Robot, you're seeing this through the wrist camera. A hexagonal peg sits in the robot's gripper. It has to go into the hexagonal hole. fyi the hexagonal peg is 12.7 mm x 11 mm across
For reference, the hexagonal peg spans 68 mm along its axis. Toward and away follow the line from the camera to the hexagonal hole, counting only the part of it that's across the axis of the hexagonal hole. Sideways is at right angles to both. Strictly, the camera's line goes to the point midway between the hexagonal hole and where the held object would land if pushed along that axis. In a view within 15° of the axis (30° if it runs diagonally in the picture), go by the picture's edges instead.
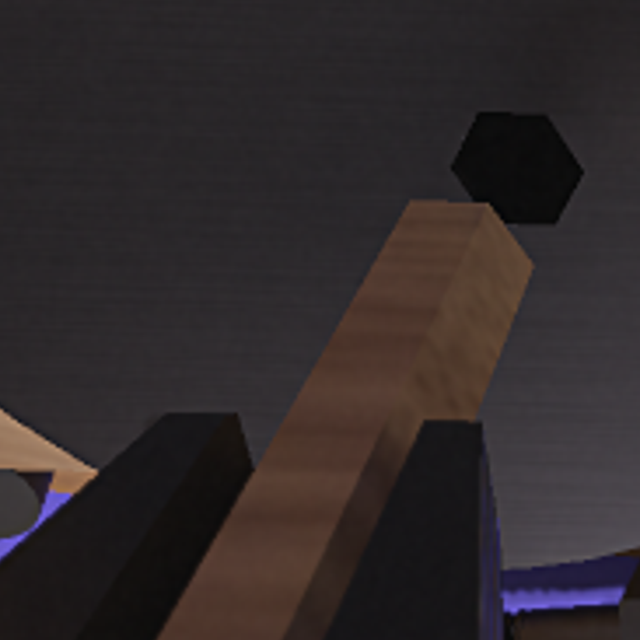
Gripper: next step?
Swing the hexagonal peg's rear end 3° towards the camera, pivoting on its leading end. Move the hexagonal peg 0.6 mm right. Then slide it straight in.
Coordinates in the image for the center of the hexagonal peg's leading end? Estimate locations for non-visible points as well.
(459, 259)
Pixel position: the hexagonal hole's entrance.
(517, 170)
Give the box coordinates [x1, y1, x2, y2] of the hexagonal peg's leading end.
[395, 204, 523, 311]
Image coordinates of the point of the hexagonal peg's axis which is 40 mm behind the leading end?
(317, 557)
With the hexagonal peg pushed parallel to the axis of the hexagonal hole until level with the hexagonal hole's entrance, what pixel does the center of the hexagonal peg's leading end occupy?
(509, 169)
